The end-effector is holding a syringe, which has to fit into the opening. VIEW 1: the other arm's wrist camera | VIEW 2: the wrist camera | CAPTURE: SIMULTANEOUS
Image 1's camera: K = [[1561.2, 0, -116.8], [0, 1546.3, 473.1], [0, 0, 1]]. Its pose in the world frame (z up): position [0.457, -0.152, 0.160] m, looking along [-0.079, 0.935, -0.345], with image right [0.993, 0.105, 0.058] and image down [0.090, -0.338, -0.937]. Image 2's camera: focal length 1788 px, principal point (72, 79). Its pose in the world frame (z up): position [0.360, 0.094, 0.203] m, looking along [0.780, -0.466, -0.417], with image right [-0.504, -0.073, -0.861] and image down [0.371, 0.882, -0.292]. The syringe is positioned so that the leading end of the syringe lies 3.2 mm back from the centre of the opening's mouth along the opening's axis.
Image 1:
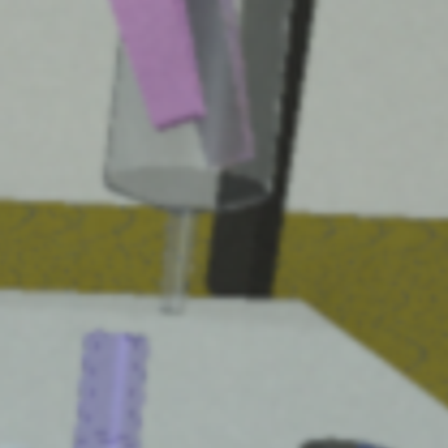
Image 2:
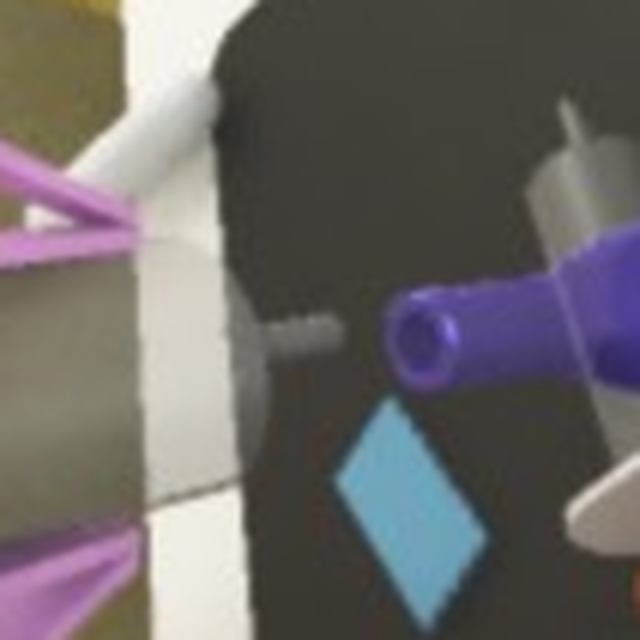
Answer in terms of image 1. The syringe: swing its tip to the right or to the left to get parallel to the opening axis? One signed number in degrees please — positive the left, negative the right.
-0.9
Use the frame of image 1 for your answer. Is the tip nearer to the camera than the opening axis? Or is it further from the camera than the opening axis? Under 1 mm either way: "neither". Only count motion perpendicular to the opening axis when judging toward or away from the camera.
nearer
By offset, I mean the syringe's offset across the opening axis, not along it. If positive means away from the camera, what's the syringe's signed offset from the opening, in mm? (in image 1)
-2 mm
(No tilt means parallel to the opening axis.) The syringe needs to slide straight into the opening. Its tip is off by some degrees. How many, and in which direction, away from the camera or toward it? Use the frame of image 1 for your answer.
3.5 degrees, toward the camera.
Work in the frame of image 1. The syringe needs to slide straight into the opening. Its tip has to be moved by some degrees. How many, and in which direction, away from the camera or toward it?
3.5 degrees, away from the camera.
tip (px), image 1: (172, 312)
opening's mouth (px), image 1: (117, 335)
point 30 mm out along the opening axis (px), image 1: (138, 100)
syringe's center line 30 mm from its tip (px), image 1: (197, 78)
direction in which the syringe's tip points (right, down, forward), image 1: [-0.11, 0.99, -0.05]
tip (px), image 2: (332, 332)
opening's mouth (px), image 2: (417, 342)
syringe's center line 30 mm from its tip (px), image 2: (37, 396)
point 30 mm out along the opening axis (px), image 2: (121, 383)
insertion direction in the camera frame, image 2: [0.84, -0.02, 0.55]
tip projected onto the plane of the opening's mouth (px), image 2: (360, 328)
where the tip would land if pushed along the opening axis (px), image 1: (170, 337)
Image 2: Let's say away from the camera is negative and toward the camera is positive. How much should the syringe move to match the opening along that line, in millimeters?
+7 mm
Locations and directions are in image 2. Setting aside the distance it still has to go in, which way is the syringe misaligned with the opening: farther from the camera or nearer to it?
Farther
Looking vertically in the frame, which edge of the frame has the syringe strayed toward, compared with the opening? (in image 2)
The top edge
